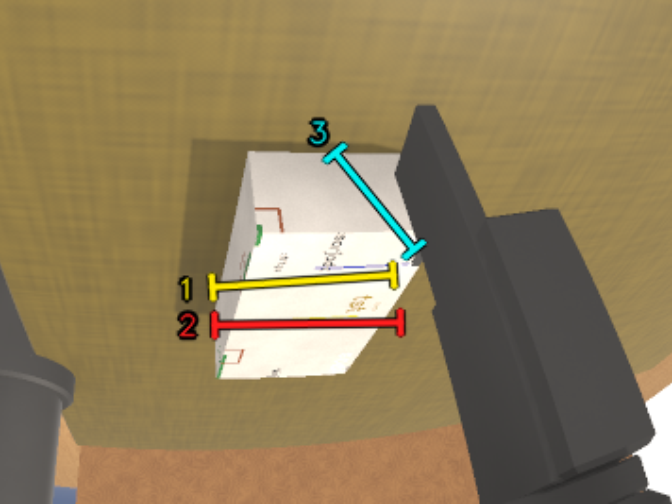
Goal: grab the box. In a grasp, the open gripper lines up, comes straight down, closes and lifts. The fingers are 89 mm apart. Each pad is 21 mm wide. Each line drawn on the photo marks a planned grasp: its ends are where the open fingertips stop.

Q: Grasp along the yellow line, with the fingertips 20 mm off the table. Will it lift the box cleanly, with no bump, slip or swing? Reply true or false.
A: true
